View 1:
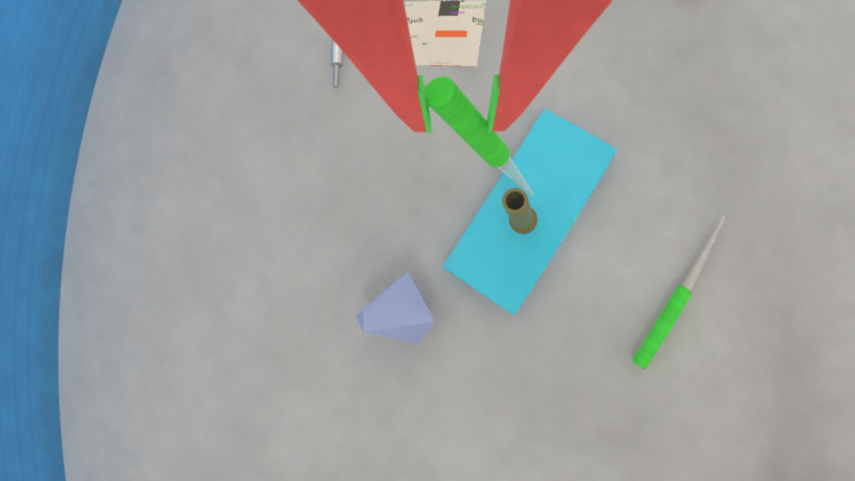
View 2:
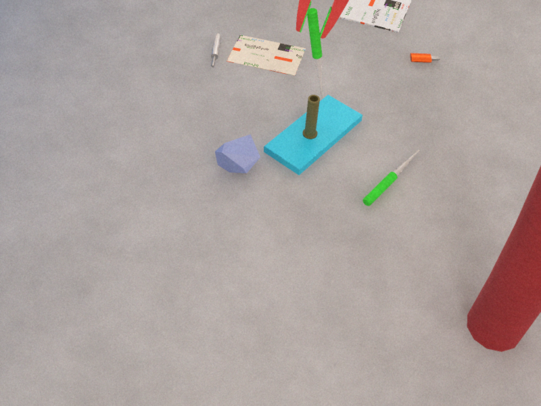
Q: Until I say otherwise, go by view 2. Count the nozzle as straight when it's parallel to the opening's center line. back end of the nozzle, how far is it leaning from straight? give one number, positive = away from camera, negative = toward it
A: +4.9°
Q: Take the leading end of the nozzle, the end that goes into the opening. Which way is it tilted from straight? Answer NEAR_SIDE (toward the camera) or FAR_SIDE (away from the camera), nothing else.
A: NEAR_SIDE
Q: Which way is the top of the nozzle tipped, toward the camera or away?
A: away
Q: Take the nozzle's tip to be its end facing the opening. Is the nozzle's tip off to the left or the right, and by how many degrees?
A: The right, 11.4°
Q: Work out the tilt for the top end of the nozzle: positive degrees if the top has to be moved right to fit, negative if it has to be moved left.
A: +11.4°
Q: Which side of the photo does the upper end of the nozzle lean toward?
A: The left.
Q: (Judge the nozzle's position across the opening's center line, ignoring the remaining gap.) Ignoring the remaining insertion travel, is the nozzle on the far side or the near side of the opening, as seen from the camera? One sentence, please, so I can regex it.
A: It is on the far side.
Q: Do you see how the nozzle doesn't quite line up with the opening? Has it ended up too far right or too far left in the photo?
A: It's ended up too far right.
